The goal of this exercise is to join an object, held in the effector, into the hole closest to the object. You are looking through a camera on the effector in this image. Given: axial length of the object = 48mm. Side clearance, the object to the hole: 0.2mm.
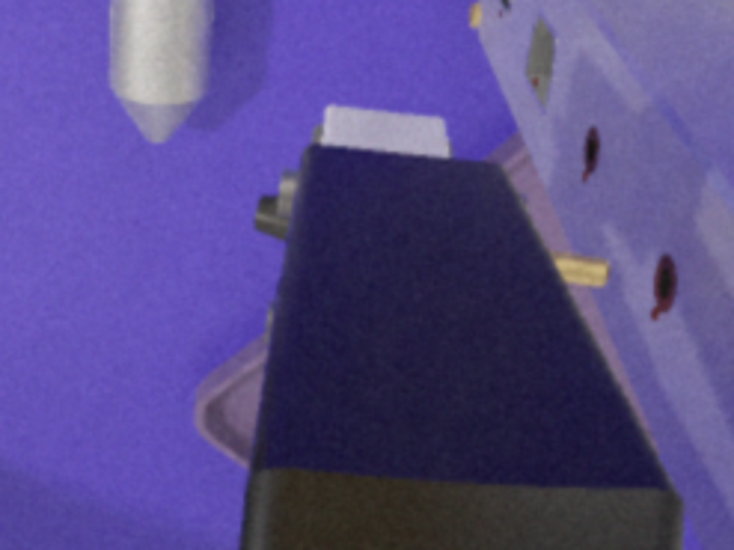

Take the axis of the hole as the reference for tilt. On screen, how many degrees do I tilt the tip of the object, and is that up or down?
7°, up

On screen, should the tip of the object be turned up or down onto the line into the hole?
up

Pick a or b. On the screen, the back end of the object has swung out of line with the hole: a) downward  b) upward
b

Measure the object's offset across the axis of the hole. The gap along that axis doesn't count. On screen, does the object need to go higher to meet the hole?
No

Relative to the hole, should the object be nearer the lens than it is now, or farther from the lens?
Nearer

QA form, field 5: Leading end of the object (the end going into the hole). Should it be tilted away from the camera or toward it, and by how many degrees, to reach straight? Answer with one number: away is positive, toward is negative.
8°

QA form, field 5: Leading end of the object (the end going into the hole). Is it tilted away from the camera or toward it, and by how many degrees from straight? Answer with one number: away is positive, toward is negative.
-8°
